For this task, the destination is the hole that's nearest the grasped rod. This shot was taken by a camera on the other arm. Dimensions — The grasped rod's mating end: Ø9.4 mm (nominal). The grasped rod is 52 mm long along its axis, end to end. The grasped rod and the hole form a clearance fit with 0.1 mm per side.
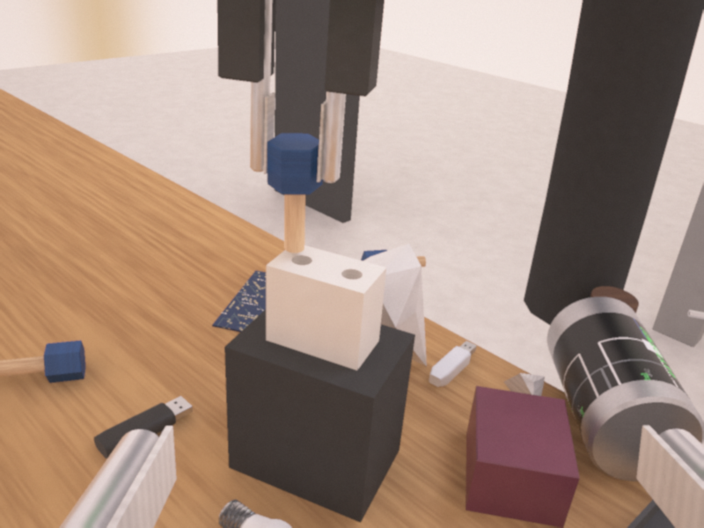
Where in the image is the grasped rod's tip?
(294, 248)
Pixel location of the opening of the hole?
(301, 260)
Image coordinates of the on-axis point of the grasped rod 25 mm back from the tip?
(294, 199)
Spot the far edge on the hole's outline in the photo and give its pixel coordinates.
(301, 255)
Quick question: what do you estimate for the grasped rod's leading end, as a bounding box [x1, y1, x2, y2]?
[284, 243, 304, 253]
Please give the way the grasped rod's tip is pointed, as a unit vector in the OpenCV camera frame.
[-0.05, 0.86, 0.51]
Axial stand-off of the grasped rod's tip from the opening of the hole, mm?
3.8 mm
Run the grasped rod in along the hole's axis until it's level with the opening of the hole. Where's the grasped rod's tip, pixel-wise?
(294, 255)
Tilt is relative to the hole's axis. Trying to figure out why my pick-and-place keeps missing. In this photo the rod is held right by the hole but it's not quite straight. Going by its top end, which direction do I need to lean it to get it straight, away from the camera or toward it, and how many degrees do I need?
Away from the camera, 2°
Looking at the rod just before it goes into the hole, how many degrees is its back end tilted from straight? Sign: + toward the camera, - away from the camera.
+2°
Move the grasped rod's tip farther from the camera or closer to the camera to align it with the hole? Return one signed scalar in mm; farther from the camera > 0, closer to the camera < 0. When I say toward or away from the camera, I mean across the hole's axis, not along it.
-4.6
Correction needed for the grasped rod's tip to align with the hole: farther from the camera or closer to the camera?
Closer
